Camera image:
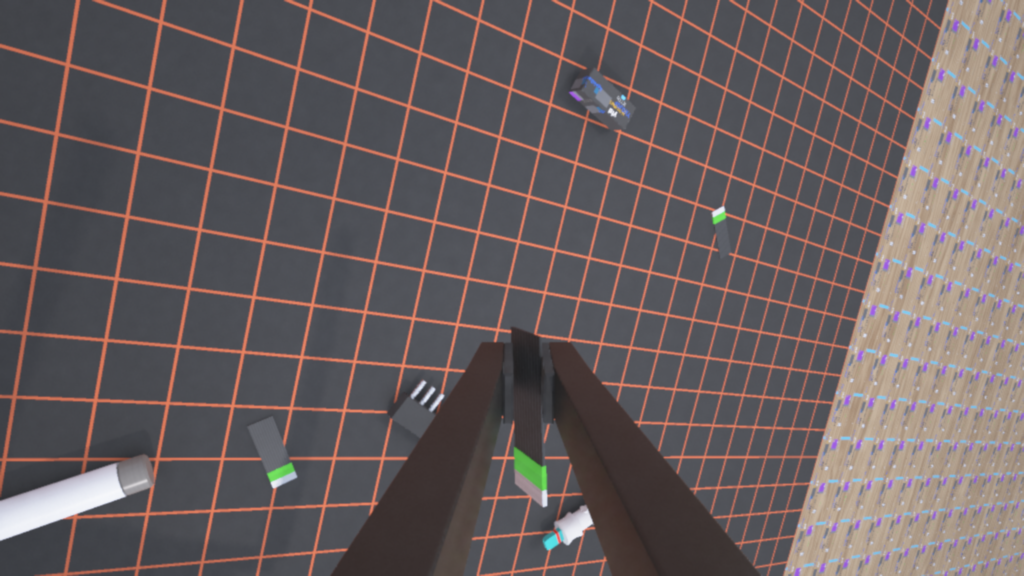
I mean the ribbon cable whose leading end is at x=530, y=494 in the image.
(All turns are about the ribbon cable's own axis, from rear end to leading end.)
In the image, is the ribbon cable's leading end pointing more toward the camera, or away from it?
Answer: Away
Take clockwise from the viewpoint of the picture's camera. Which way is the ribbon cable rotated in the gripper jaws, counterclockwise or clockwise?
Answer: Counterclockwise
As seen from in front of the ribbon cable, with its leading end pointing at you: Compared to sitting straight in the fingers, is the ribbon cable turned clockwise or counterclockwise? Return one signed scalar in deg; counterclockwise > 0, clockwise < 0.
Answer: -29
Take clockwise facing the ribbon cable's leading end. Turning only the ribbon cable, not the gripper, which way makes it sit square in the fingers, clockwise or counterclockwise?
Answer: Counterclockwise
